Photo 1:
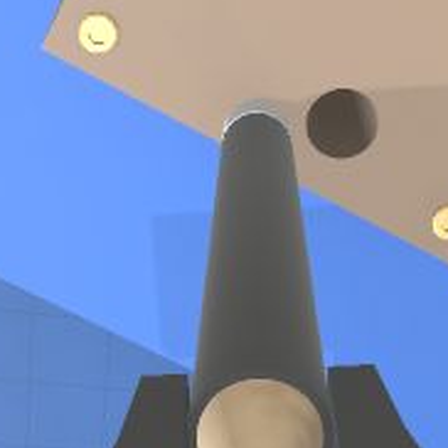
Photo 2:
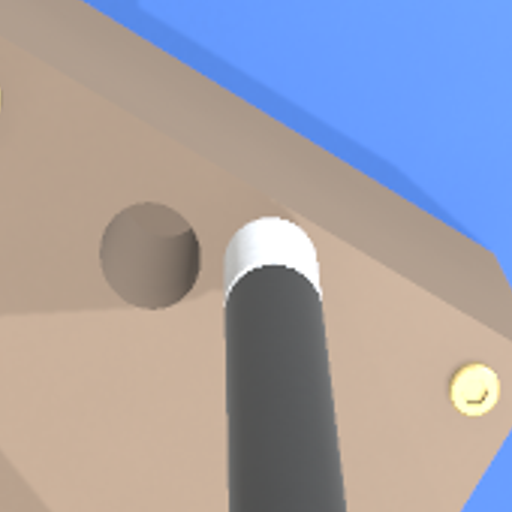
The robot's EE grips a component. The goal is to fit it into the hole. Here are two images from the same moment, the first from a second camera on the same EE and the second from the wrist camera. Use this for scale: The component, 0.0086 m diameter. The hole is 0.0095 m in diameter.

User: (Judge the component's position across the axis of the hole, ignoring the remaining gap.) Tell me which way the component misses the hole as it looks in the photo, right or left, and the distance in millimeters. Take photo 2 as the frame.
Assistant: Right, 11.2 millimeters
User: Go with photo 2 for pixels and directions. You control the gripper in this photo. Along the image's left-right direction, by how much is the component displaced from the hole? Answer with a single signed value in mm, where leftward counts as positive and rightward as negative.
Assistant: -11.2 mm
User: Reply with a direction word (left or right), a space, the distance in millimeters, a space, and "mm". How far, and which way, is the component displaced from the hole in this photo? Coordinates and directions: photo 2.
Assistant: right 11.2 mm
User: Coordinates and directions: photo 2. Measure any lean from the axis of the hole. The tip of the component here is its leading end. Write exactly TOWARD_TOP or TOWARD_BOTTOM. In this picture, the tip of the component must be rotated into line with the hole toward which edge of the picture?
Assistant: TOWARD_BOTTOM
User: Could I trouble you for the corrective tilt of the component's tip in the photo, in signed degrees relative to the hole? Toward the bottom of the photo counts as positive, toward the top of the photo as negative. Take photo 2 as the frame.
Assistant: +9°
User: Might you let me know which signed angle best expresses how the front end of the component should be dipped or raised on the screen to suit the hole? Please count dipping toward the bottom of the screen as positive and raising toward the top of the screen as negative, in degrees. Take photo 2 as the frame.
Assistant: +9°
